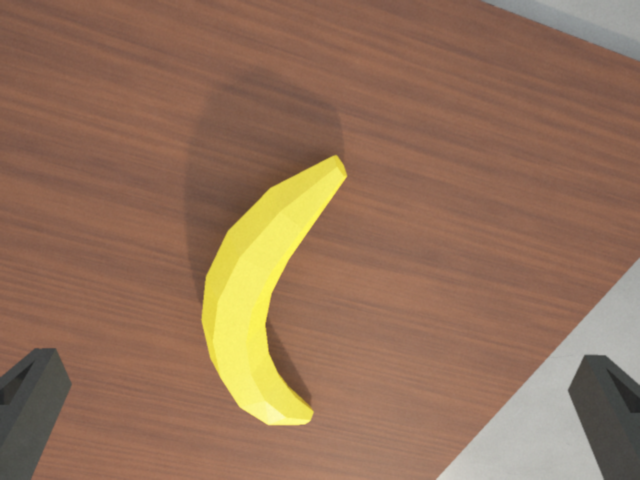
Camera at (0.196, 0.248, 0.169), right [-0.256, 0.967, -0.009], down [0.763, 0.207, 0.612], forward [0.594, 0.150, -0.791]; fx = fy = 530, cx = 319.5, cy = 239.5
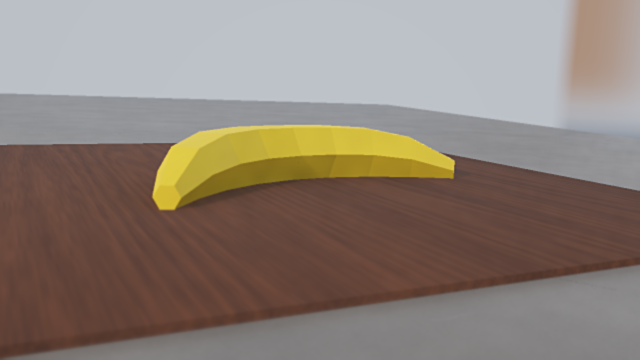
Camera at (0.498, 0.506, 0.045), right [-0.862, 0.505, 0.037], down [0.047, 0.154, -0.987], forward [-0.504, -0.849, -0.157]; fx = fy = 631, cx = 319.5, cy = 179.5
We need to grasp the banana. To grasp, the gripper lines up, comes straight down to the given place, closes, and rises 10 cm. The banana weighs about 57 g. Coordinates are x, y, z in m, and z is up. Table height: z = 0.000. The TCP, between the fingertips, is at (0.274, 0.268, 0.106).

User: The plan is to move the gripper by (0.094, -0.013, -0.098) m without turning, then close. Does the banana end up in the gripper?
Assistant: Yes.

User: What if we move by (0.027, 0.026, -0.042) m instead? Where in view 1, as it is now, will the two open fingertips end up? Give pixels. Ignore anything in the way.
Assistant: (216, 322) and (549, 326)

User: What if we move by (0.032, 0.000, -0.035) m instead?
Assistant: (117, 336) and (464, 341)

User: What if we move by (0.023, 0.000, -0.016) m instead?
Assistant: (93, 374) and (497, 379)

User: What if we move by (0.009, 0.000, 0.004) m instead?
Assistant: (56, 414) and (558, 421)

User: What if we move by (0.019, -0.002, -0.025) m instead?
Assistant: (96, 331) and (487, 336)
